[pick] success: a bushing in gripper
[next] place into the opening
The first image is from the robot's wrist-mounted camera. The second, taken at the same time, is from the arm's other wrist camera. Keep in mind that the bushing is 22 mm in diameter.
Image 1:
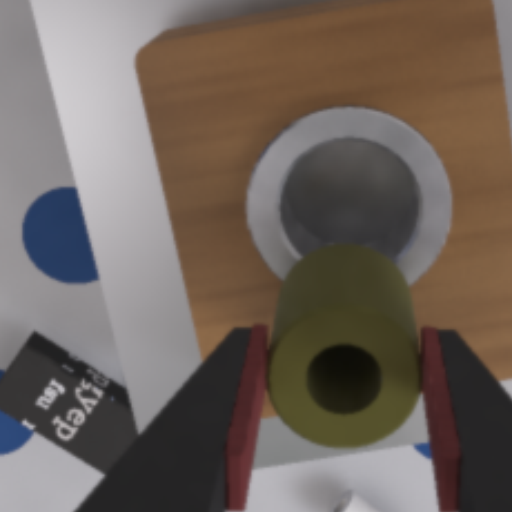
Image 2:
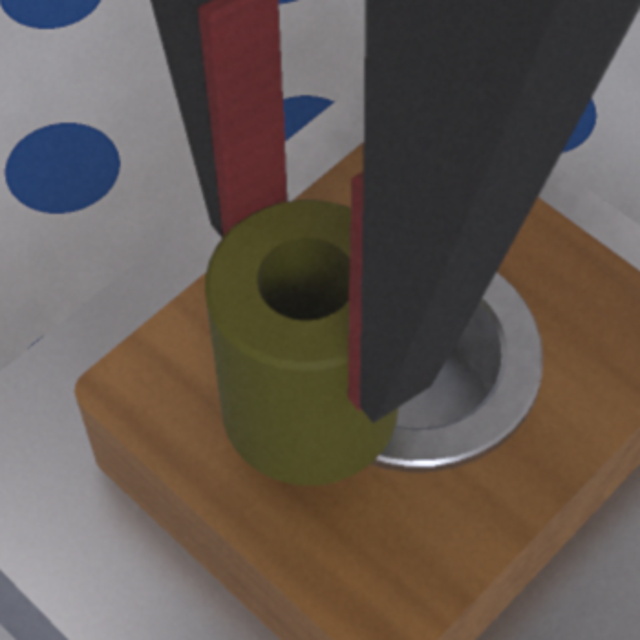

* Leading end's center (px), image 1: [345, 308]
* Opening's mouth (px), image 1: [349, 210]
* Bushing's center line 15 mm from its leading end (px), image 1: [344, 342]
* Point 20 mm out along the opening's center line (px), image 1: [348, 247]
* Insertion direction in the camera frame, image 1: [0.00, -0.30, 0.95]
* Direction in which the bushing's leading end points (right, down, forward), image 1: [0.00, -0.30, 0.95]
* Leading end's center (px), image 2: [310, 404]
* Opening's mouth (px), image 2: [415, 347]
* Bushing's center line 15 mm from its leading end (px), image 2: [308, 343]
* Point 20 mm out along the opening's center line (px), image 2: [423, 261]
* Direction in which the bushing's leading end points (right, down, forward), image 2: [-0.01, 0.54, 0.84]
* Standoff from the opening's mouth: 1.5 mm
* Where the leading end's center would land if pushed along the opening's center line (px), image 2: [310, 410]
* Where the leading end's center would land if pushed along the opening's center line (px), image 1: [345, 305]

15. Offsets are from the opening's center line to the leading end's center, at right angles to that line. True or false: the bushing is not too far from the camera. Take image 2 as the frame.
True

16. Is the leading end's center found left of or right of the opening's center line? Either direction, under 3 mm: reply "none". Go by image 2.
Left

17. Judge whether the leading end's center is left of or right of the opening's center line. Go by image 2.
Left

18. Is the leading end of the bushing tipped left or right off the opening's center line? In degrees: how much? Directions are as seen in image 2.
0 degrees

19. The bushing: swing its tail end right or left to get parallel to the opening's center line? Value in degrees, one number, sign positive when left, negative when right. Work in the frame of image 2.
0

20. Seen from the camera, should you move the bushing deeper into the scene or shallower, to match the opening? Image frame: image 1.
Shallower

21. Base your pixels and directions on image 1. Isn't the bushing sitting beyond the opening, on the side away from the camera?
Yes
